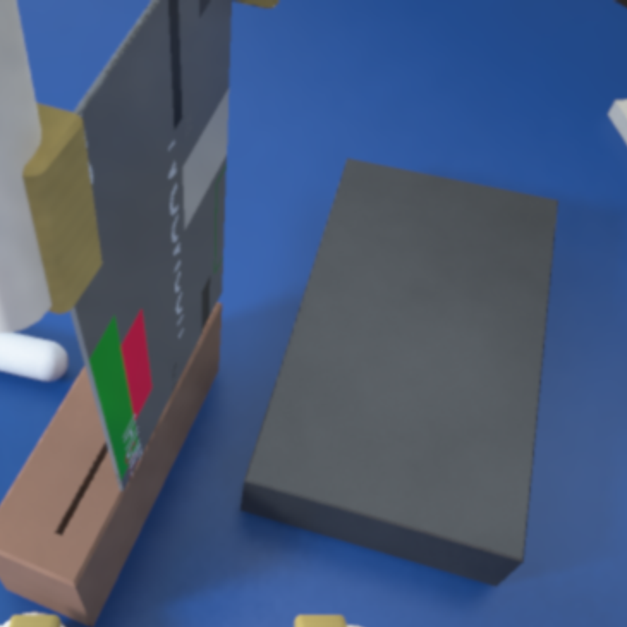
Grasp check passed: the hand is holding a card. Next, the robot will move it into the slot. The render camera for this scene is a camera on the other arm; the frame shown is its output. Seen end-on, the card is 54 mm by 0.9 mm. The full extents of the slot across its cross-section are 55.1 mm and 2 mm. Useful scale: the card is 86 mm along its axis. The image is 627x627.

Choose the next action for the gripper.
Tilt the card's top 4 deg farther from the camera, pivoting on its leading end. Shift the card 18.1 mm left and 9.8 mm farther from the camera. Then push it straight in.
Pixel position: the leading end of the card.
[174, 384]
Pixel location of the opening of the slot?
[106, 446]
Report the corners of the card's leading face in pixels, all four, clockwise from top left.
[216, 296], [220, 297], [126, 486], [122, 484]
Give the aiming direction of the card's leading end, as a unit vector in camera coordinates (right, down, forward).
[0.04, 0.47, 0.88]
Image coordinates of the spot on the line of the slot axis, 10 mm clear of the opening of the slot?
[102, 427]
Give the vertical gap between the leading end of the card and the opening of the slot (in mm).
40.7 mm
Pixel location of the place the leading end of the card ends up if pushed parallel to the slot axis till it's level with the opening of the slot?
[177, 469]
